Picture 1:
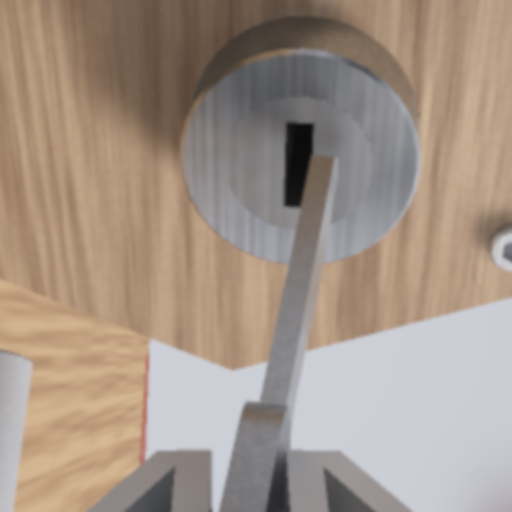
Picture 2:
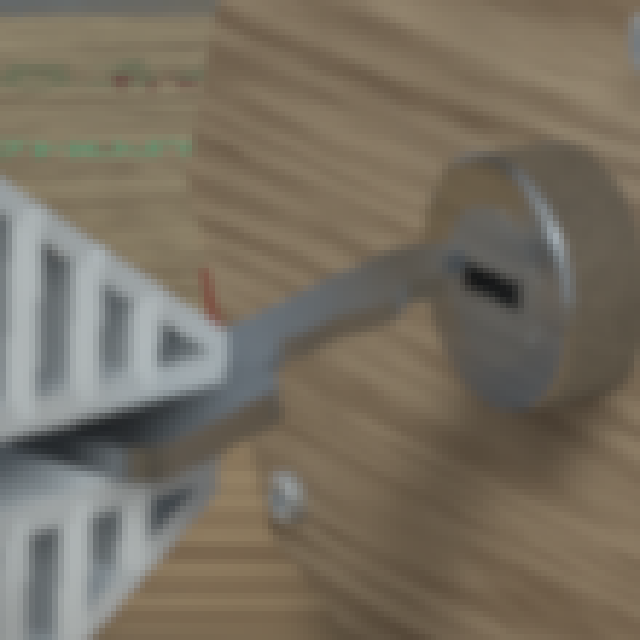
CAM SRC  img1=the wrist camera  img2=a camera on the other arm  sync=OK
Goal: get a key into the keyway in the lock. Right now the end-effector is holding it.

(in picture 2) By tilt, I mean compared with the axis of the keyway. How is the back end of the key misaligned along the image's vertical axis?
Tilted down
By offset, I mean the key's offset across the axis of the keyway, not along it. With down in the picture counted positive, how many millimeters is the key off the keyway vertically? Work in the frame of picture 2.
-3.3 mm
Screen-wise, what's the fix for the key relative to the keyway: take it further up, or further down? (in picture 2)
Take it further down on the screen.
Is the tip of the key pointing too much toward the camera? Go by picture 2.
No
